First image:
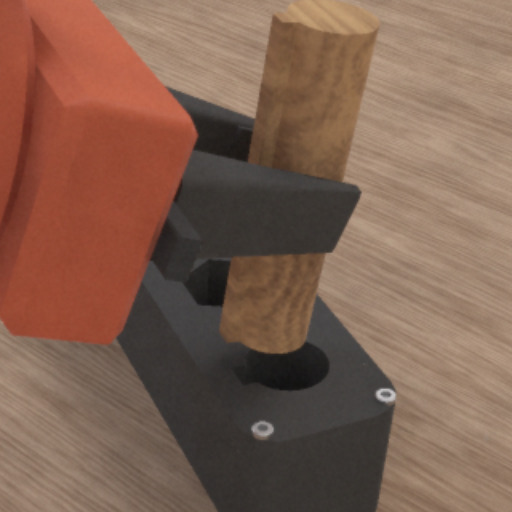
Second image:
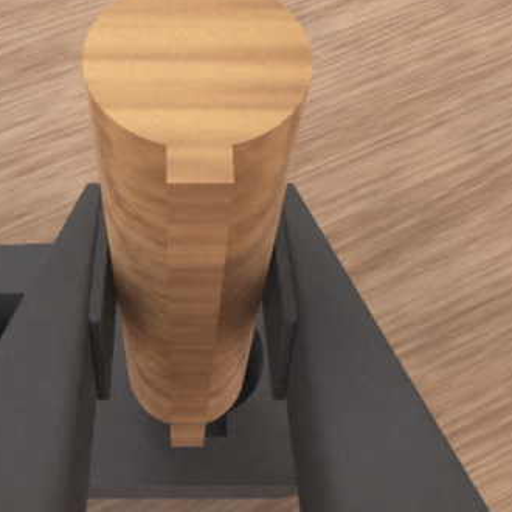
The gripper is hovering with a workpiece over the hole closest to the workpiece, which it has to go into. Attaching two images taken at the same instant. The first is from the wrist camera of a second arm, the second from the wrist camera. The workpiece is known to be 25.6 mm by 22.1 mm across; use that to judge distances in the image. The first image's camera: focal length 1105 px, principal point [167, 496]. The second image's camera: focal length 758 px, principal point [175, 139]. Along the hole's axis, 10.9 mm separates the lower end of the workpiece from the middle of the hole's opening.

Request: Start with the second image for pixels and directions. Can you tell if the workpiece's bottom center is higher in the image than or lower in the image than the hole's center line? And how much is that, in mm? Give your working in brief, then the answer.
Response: Bottom at [186, 367], hole at [203, 353]
Gap along the axis ≈ 10.9 mm
Pushed straight in, it lands at [186, 378]
Its miss has a component of 24.7 px toward the bottom of the picture
Scale that way ≈ 4.96 px/mm
Offset = 24.7 / 4.96 = 5.0 mm
So: lower, 5.0 mm

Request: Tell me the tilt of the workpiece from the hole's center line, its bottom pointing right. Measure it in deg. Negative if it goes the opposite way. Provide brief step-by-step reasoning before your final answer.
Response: Bottom at [186, 367]
50 mm back along its center line: [190, 246]
If it were straight, that would be at [186, 289]
The difference has a component of 4.8 px right
At about 7.34 px/mm, that's 4.8 / 7.34 = 0.7 mm
Its upper end leans asin(0.7 / 50) = 1° that way, so its bottom points left
So: -1

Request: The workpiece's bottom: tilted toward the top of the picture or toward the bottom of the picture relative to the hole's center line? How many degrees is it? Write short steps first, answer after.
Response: Bottom at [186, 367]
50 mm back along its center line: [190, 246]
If it were straight, that would be at [186, 289]
The difference has a component of 44.6 px toward the top of the picture
At about 7.05 px/mm, that's 44.6 / 7.05 = 6.3 mm
Its upper end leans asin(6.3 / 50) = 7° that way, so its bottom points toward the bottom of the picture
So: down, 7 degrees

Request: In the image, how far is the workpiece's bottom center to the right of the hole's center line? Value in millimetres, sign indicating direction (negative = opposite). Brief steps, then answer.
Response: Bottom at [186, 367], hole at [203, 353]
Gap along the axis ≈ 10.9 mm
Pushed straight in, it lands at [186, 378]
Its miss has a component of 17.2 px left
Scale that way ≈ 4.85 px/mm
Offset = 17.2 / 4.85 = 3.5 mm
So: -3.5
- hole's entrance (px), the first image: [287, 363]
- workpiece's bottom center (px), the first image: [268, 331]
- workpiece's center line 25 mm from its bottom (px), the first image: [284, 255]
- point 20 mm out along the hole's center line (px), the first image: [291, 307]
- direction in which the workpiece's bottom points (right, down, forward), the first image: [-0.11, 0.73, 0.68]
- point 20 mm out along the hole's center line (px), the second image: [205, 329]
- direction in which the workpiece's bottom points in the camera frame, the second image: [0.00, 0.58, 0.81]
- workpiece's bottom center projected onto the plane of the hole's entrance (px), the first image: [266, 360]
